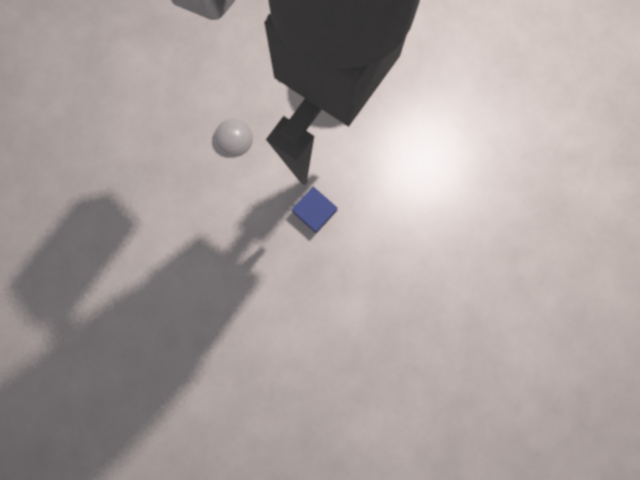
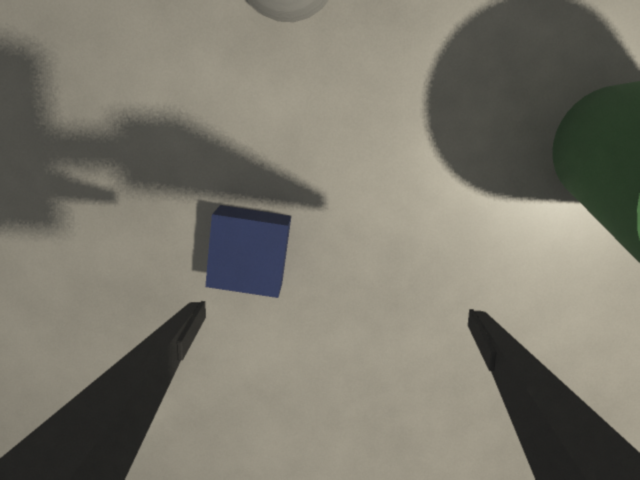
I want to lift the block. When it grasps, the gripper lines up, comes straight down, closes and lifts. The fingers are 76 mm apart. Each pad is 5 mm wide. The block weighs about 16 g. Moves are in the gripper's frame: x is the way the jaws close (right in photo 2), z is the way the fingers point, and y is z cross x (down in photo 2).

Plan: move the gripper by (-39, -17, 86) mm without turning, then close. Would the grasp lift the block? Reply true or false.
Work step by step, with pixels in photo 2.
Open fingertips: (159, 187) and (336, 192)
Their height above the table: 6 mm
Way in: clear.
Between the pads: nothing. They close 6 mm to the side of it.
Answer: false

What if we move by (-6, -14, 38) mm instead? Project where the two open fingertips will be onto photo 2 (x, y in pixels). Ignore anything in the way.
(211, 227) and (430, 232)

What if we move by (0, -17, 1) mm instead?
(204, 252) and (473, 260)
